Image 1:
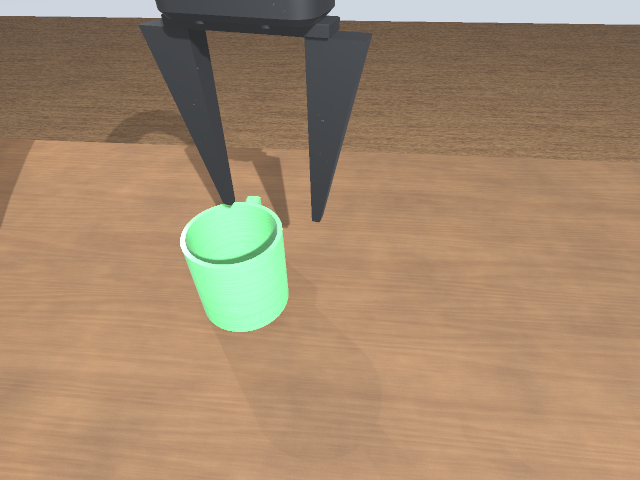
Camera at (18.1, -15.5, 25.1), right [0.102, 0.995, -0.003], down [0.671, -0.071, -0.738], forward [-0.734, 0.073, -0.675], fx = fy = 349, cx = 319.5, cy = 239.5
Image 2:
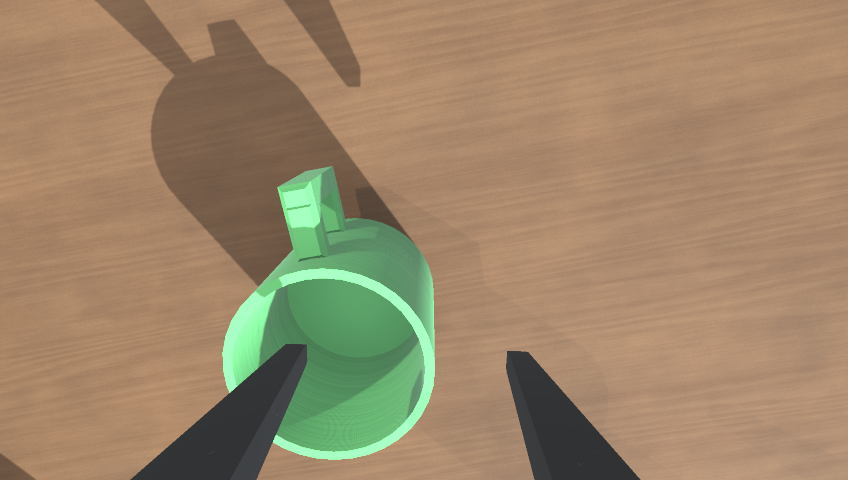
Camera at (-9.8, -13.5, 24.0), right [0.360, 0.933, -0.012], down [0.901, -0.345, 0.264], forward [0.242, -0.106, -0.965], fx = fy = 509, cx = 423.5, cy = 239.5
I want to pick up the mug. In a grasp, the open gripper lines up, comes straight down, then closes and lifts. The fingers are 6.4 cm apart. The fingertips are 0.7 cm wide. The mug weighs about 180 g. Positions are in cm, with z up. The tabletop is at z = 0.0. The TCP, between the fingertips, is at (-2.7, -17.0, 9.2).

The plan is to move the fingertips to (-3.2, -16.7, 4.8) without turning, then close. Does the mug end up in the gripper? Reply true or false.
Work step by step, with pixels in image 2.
Open fingertips: (335, 287) and (494, 292)
Their height above the table: 4.8 cm
Way in: clear.
The fingers overlap it by 2.9 cm from their tips.
Width at the pads: 1.0 cm
Once gripped, the pads press on it head-on.
Weight: about 180 g
Center of mass: (345, 305), 3.4 cm horizontally from the middle of where it's gripped
The pads can hold that.
Answer: true

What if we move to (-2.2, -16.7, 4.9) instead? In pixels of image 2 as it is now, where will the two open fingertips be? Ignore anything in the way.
(343, 308) and (501, 313)

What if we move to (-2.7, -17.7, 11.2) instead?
(270, 392) and (494, 399)

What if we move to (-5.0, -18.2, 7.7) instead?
(256, 285) and (444, 291)

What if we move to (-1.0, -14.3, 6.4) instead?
(408, 333) and (578, 338)

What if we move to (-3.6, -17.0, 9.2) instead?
(295, 329) and (497, 335)
